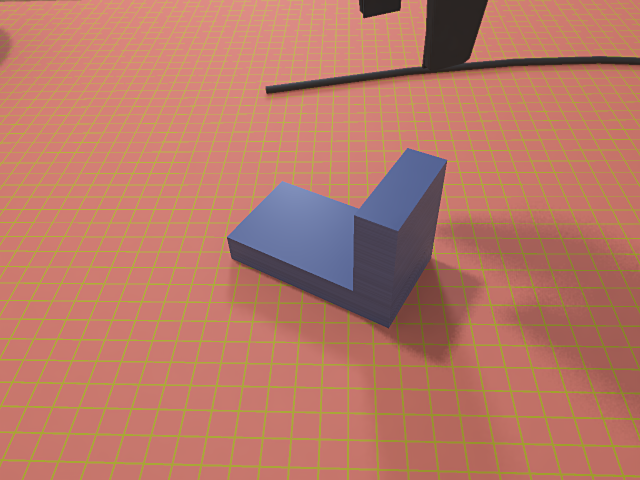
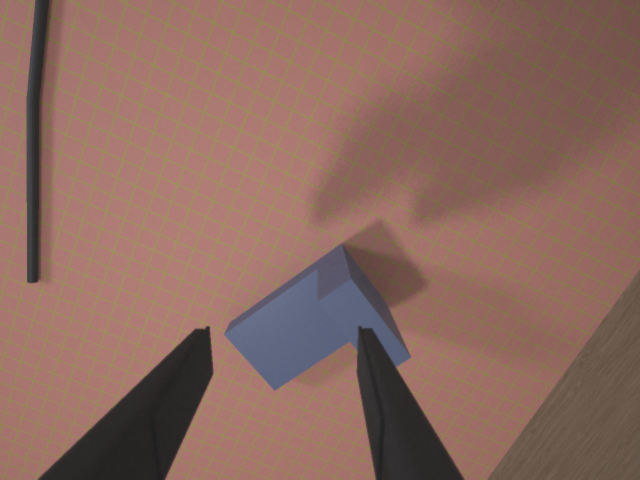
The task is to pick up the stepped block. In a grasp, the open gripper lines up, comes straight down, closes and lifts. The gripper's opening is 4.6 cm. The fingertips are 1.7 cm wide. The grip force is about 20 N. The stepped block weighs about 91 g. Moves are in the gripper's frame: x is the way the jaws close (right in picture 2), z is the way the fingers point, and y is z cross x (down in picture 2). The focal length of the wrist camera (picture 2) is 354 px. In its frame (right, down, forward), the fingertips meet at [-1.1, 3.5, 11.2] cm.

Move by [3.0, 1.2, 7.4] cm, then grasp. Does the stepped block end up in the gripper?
Yes.

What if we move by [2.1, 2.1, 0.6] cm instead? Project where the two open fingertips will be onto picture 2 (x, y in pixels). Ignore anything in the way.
[281, 394] and [412, 393]

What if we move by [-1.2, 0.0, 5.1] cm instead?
[217, 288] and [318, 288]

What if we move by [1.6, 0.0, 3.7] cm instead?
[276, 301] and [386, 301]

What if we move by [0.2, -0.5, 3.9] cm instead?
[243, 288] and [352, 287]

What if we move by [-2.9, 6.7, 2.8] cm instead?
[175, 449] and [280, 449]

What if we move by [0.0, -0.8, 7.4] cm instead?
[252, 256] and [341, 256]

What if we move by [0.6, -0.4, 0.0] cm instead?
[230, 339] and [376, 339]

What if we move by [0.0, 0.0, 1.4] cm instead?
[223, 327] and [352, 327]
